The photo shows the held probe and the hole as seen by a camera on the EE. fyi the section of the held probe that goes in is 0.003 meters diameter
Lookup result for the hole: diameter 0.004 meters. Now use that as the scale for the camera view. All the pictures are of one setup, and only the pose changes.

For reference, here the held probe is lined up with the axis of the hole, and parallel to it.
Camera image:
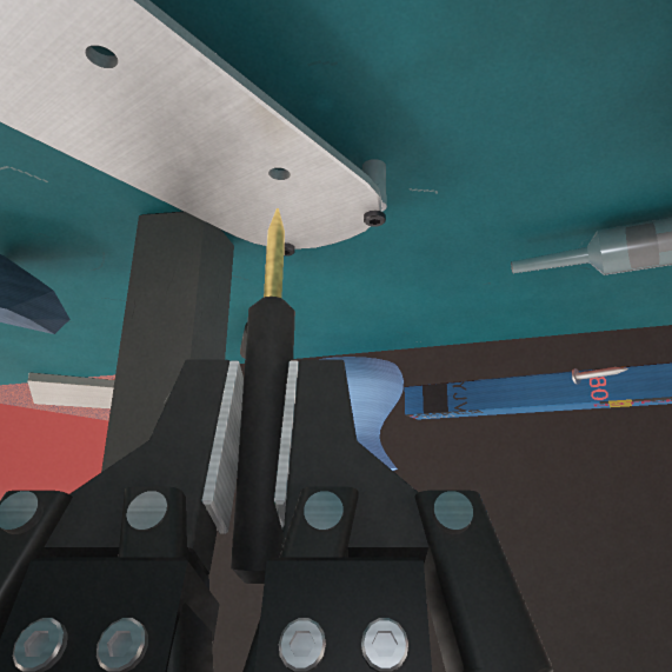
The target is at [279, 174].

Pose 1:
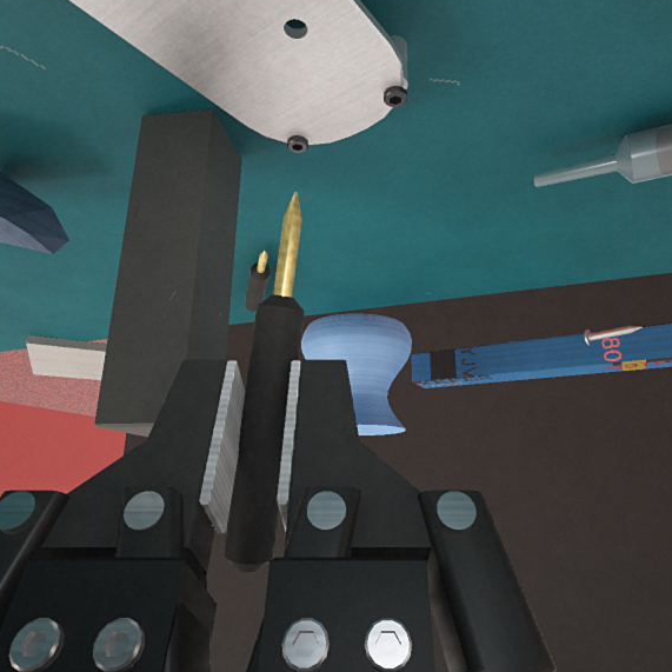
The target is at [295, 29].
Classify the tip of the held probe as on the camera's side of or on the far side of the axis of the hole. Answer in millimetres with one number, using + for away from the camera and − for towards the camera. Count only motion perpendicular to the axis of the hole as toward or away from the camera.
6.2
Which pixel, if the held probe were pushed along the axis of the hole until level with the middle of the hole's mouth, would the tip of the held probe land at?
[301, 58]
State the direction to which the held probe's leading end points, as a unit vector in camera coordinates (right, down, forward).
[0.12, -0.99, 0.07]

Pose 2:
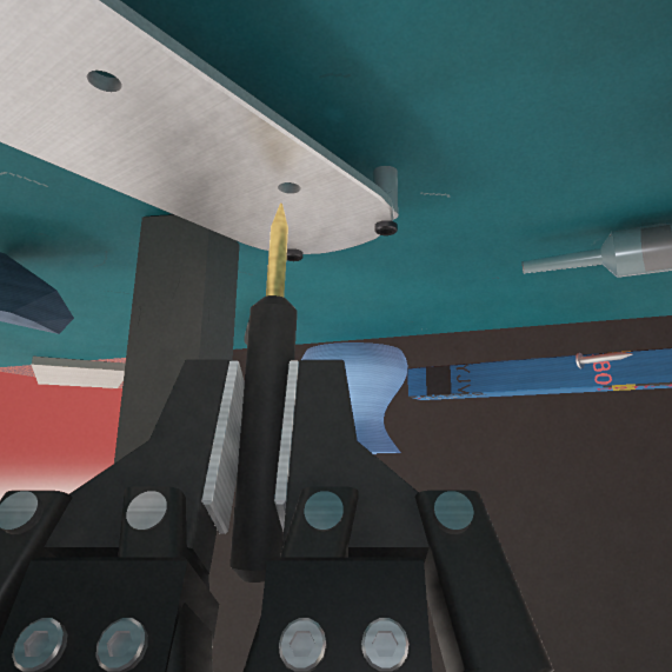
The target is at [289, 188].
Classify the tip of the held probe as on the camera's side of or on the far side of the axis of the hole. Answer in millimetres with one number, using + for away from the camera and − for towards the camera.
0.3
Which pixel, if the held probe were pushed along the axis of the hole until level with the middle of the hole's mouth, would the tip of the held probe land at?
[281, 188]
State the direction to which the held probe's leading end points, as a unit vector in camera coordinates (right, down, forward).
[0.02, -0.97, 0.26]

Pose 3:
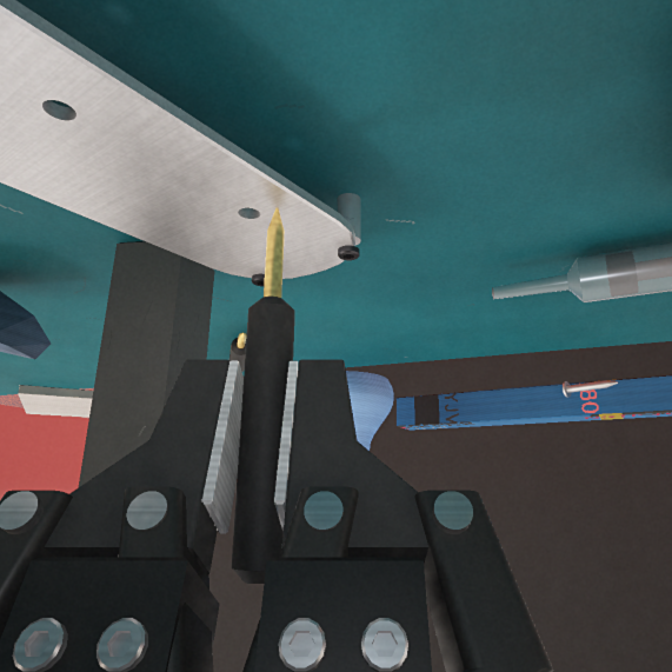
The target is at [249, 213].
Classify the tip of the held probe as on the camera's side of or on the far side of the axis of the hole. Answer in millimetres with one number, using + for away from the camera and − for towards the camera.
-3.1
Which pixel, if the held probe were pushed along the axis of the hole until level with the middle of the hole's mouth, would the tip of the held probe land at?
[277, 207]
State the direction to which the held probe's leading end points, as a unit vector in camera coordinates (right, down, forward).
[0.00, -0.95, 0.31]

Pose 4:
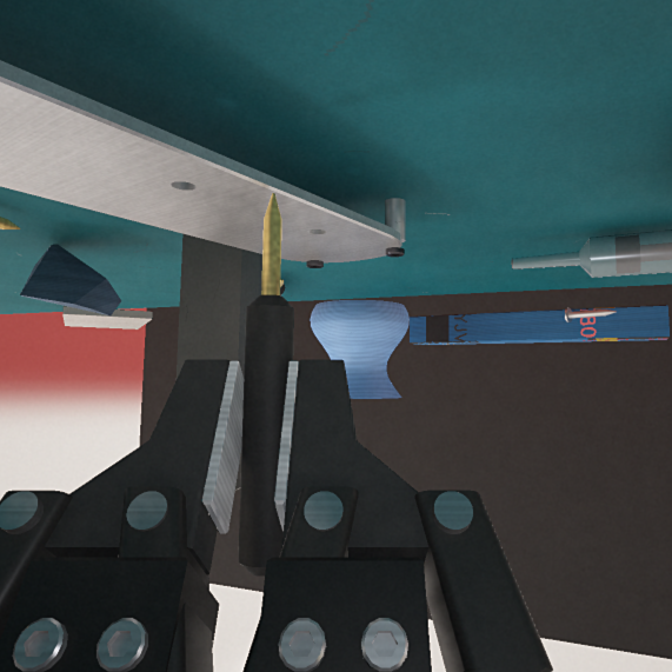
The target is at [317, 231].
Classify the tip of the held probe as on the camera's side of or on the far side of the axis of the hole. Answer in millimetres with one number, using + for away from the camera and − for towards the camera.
-25.2
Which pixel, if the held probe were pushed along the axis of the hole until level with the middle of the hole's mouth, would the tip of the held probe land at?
[273, 189]
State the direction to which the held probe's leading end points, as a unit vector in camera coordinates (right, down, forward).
[0.01, -0.99, 0.11]

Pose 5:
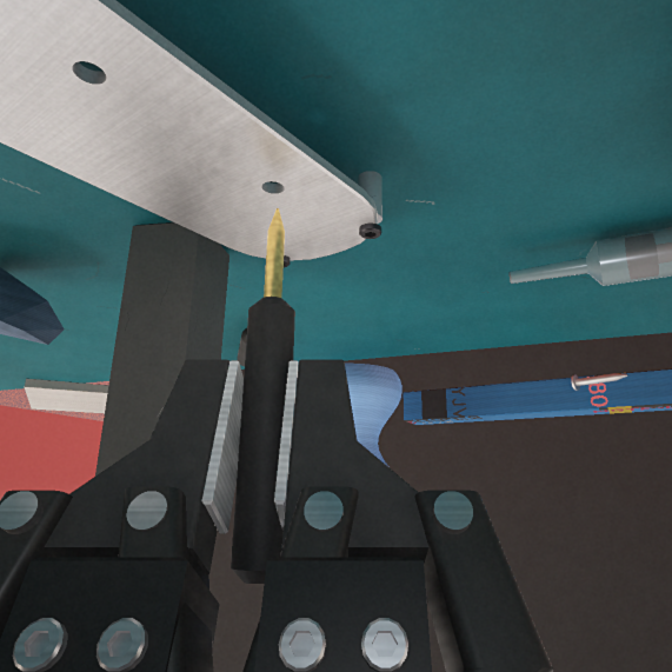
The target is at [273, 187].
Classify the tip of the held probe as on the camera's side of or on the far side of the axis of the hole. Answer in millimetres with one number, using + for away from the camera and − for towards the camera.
0.4
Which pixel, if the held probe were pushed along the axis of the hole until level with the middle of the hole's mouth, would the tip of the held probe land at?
[278, 189]
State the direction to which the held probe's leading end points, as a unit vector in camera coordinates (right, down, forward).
[0.00, -0.95, 0.32]
